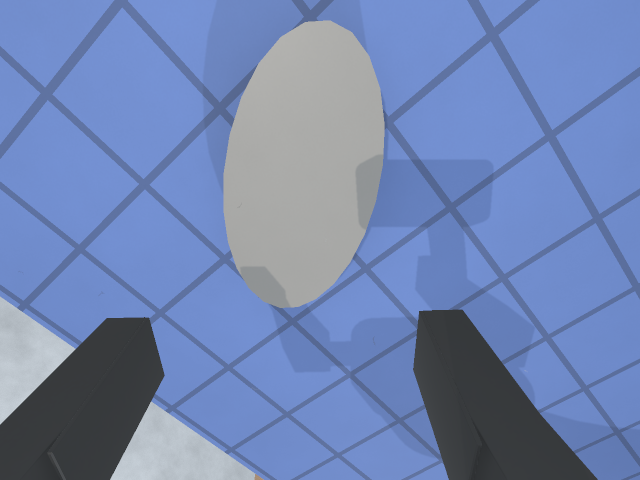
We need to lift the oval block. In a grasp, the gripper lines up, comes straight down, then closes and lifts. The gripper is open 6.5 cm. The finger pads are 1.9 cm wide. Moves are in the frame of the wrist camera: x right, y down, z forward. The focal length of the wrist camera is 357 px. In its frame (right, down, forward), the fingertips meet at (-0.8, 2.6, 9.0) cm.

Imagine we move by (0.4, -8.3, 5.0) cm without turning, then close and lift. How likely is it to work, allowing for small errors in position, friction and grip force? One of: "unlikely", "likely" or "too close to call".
likely

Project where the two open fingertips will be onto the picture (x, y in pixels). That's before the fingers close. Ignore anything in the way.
(226, 97) and (392, 92)

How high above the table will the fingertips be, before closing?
1.2 cm
